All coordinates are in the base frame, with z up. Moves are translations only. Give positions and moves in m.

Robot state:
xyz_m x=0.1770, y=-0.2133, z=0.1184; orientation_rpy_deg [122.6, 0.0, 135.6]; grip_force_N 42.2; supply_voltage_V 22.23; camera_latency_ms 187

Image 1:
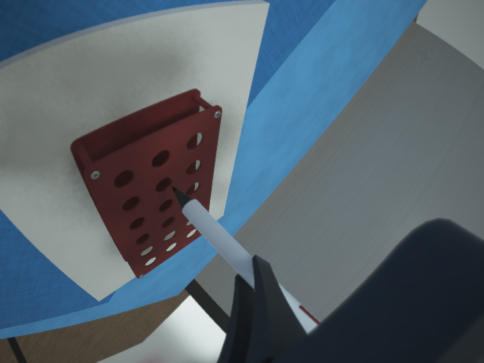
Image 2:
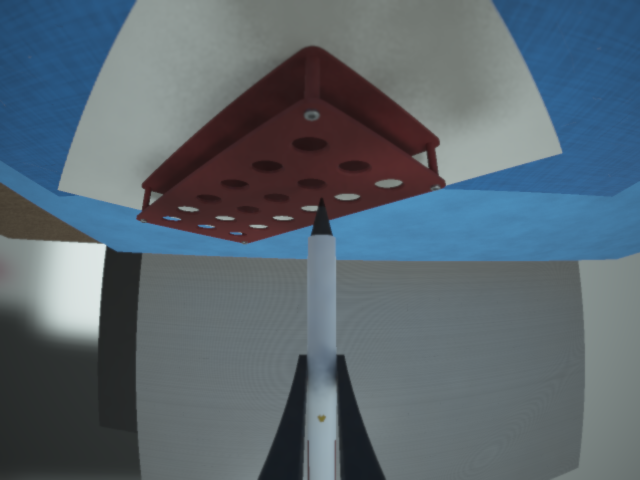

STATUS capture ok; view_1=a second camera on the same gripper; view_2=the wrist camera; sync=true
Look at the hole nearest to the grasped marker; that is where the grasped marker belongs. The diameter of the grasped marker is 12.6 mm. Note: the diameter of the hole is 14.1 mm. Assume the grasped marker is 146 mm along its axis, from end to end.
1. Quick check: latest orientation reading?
[122.6, 0.0, 135.6]
